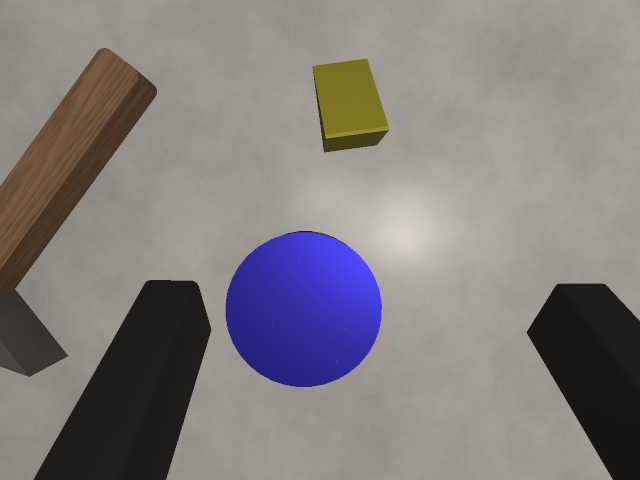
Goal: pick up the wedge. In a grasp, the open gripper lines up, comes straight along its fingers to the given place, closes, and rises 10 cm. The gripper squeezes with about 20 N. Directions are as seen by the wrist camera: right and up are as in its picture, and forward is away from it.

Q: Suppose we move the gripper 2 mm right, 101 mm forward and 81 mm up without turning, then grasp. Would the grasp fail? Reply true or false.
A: false

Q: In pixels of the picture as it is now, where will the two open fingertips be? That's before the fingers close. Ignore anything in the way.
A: (271, 126) and (426, 128)
